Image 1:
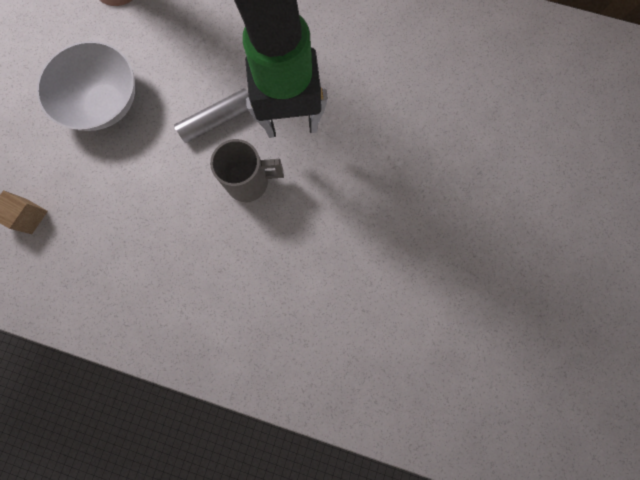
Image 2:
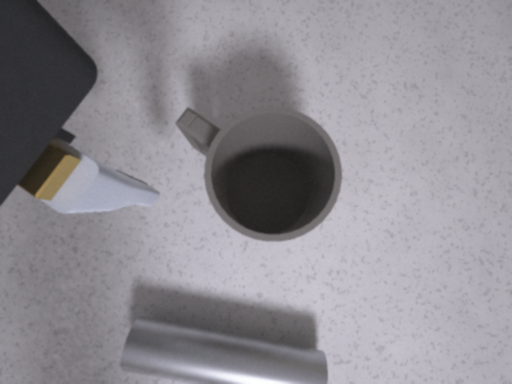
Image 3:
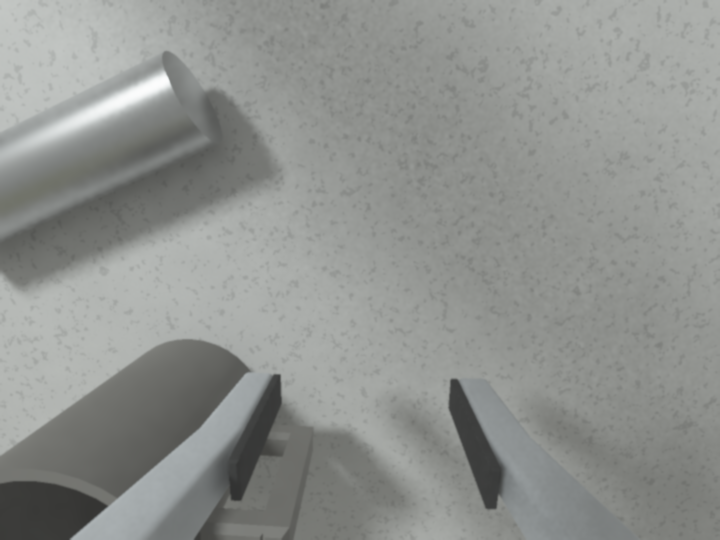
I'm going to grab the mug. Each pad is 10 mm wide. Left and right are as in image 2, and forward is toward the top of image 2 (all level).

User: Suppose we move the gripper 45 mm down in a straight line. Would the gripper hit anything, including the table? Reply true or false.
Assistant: false
